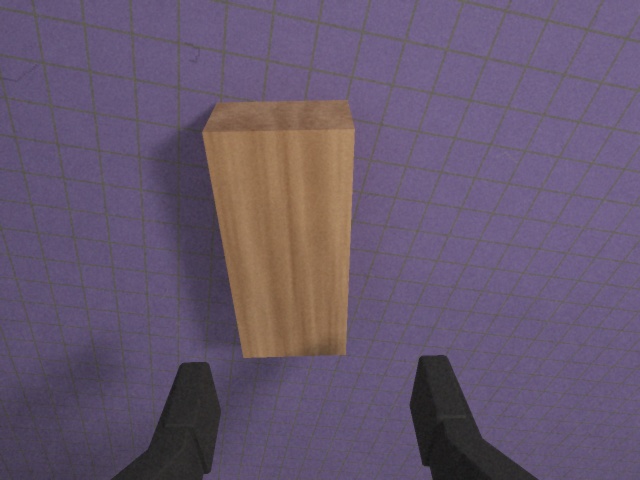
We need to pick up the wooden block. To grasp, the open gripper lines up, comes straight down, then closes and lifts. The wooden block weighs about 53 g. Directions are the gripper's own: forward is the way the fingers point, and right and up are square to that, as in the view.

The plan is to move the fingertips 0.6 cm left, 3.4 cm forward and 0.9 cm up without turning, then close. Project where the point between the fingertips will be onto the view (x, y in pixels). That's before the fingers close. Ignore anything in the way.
(295, 287)

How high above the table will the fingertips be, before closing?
1.9 cm

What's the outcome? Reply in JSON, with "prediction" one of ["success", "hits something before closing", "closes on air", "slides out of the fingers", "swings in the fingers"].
{"prediction": "success"}
